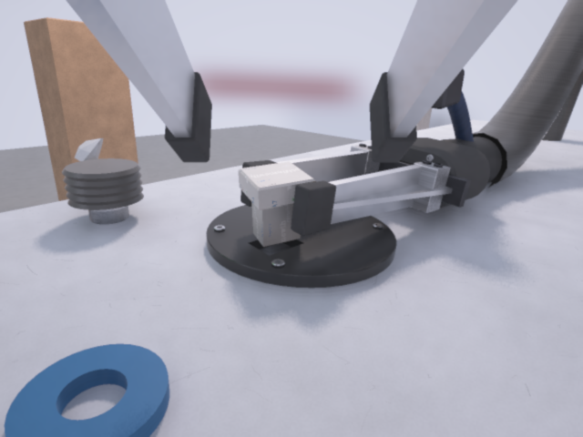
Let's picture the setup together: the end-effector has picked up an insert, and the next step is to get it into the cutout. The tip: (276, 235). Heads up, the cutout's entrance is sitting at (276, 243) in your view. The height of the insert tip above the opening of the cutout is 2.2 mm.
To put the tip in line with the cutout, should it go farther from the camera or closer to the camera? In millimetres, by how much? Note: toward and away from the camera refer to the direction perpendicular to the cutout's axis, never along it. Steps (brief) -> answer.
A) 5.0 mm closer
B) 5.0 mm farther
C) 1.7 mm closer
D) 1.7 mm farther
Tip at (276, 235), cutout at (276, 243)
Gap along the axis ≈ 2.2 mm
Pushed straight in, it lands at (276, 239)
Its miss has a component of 3.8 px farther from the camera
Scale that way ≈ 0.76 px/mm
Offset = 3.8 / 0.76 = 5.0 mm
=> A
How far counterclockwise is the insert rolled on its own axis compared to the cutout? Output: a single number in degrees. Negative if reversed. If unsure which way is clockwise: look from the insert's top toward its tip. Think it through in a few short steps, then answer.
Across its tip, its midline runs from (258, 239) to (294, 231)
Matched to the cutout, that would run from (260, 242) to (291, 229)
So it's rolled about 16° clockwise
=> -16
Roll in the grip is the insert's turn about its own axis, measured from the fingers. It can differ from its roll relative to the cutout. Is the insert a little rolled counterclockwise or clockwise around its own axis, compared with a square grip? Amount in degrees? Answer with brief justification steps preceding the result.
Across its tip, its midline runs from (258, 239) to (294, 231)
Square in the fingers, that would run from (260, 242) to (291, 229)
So it's rolled about 16° clockwise
=> clockwise, 16°
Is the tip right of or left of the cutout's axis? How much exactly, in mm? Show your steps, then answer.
Tip at (276, 235), cutout at (276, 243)
Gap along the axis ≈ 2.2 mm
Pushed straight in, it lands at (276, 239)
Its miss has a component of 0.1 px right
Scale that way ≈ 1.8 px/mm
Offset = 0.1 / 1.8 = 0.1 mm
=> right, 0.1 mm
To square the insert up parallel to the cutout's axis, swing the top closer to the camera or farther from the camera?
farther
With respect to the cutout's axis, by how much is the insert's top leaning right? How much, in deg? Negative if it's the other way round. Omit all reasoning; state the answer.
-2
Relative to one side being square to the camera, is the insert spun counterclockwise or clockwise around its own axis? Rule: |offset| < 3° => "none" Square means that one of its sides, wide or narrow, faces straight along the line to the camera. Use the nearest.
counterclockwise
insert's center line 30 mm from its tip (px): (275, 186)
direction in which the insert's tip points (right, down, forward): [0.00, 0.89, 0.46]
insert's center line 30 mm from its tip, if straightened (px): (278, 184)
